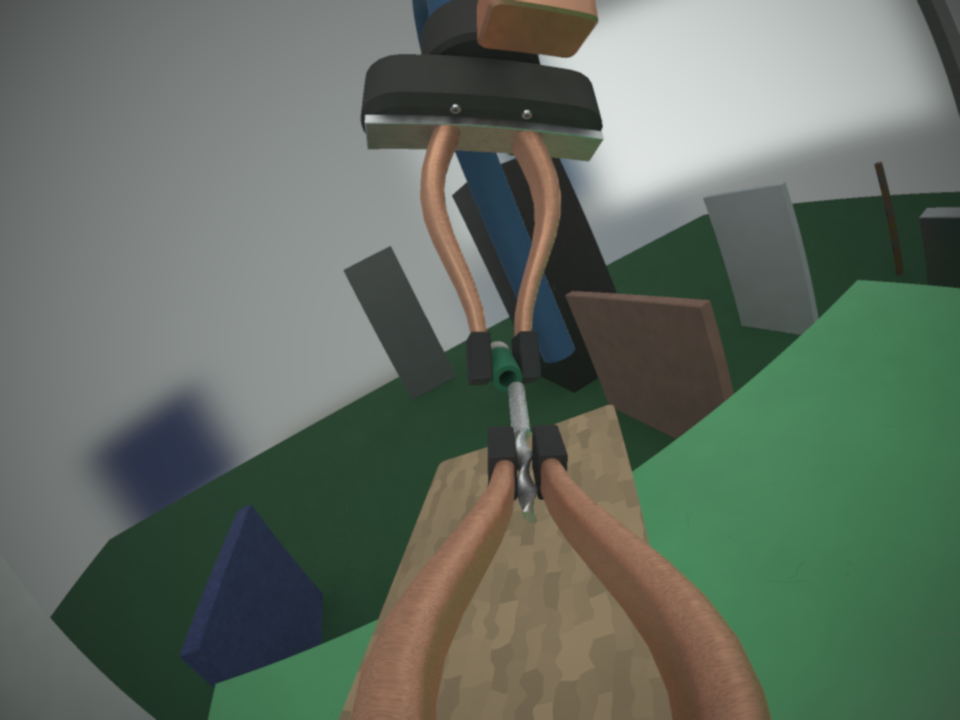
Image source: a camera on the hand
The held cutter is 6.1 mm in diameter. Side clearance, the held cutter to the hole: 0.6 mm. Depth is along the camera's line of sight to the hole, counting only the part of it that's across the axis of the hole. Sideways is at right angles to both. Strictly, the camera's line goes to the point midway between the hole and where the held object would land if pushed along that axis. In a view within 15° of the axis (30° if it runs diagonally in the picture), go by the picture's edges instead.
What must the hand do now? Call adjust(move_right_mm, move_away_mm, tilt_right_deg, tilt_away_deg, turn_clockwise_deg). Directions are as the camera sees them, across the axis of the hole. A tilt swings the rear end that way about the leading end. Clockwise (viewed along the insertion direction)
adjust(-1.4, -1.7, 10, 2, 0)
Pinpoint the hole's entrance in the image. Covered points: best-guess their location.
(507, 378)
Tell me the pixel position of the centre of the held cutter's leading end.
(516, 387)
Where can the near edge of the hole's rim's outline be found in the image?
(504, 371)
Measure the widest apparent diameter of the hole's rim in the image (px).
19
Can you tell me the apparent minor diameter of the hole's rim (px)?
16
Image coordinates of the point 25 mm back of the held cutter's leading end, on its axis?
(520, 428)
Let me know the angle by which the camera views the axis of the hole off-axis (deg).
32
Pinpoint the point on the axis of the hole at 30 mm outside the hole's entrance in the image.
(527, 422)
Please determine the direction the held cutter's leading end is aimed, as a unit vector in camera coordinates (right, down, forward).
[0.02, -0.48, 0.88]
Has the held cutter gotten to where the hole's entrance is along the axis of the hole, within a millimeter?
No
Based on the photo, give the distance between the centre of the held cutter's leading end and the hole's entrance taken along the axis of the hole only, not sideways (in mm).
5.6
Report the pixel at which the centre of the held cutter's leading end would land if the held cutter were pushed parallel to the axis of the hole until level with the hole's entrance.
(512, 380)
